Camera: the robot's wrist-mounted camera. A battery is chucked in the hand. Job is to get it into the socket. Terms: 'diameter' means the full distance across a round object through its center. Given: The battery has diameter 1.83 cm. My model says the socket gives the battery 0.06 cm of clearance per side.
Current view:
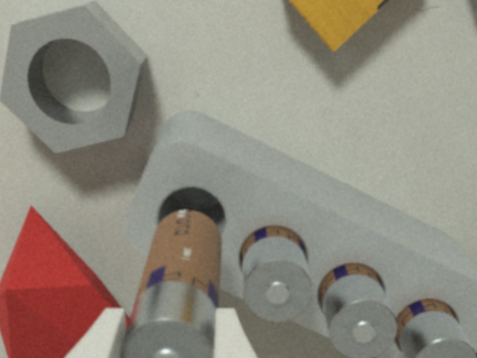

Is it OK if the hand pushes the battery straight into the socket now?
Yes. It's lined up and straight, so push it straight in.
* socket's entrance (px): (191, 220)
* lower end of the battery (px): (187, 242)
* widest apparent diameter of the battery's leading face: 69 px
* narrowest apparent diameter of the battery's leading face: 64 px
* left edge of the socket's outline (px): (158, 215)
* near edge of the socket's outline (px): (196, 188)
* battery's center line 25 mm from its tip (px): (181, 279)
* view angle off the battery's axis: 20.7 degrees
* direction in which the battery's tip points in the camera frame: [0.01, -0.44, 0.90]
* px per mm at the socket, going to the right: 3.5
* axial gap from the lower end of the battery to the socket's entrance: 18 mm
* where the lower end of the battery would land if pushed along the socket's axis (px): (191, 220)
